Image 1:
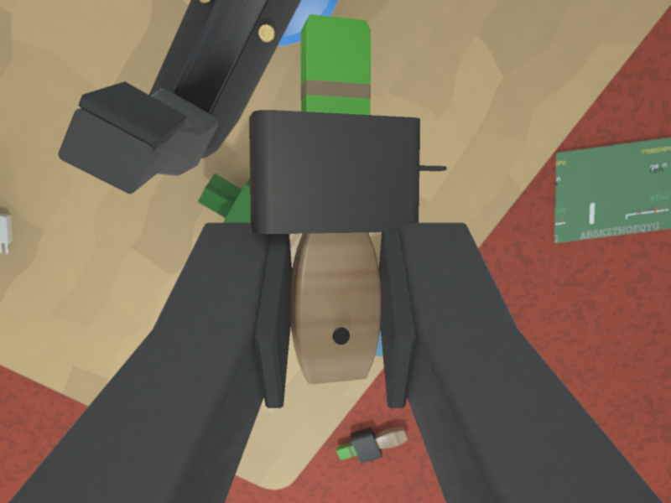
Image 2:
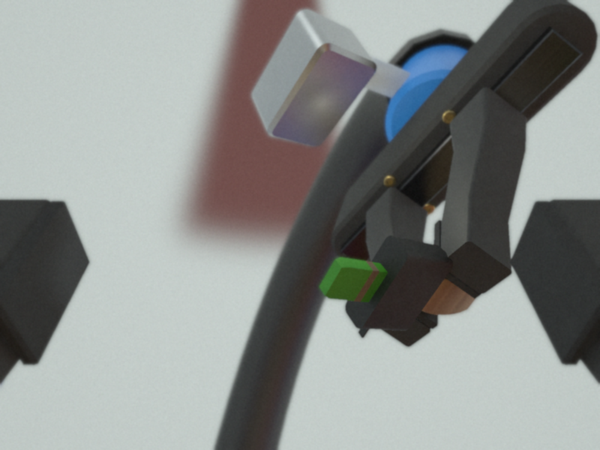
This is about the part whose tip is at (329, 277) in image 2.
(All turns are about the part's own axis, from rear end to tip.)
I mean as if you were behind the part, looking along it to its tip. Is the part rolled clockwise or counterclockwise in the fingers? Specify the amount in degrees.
clockwise, 16.1 deg

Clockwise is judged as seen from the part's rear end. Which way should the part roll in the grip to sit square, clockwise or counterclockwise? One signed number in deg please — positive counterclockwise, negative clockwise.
+16.1

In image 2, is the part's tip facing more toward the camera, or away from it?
toward

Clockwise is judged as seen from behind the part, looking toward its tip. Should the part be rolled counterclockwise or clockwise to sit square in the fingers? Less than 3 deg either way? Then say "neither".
counterclockwise
